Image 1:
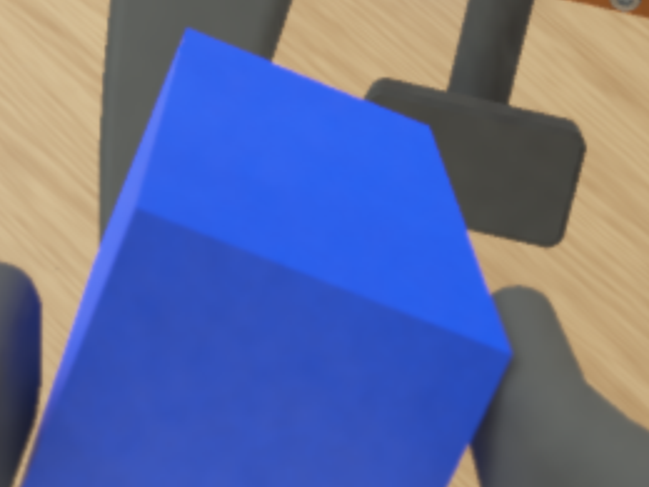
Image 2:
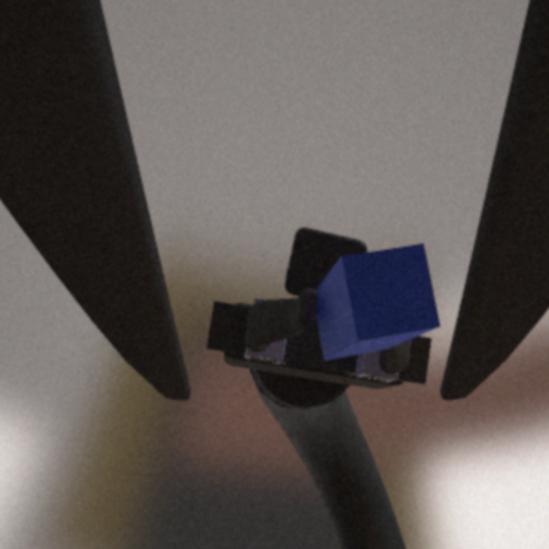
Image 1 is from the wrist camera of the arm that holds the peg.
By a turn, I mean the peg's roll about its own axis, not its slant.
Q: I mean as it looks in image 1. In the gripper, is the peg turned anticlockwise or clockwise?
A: clockwise

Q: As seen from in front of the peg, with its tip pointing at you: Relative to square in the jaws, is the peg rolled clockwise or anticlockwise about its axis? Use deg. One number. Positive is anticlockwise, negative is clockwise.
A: 20
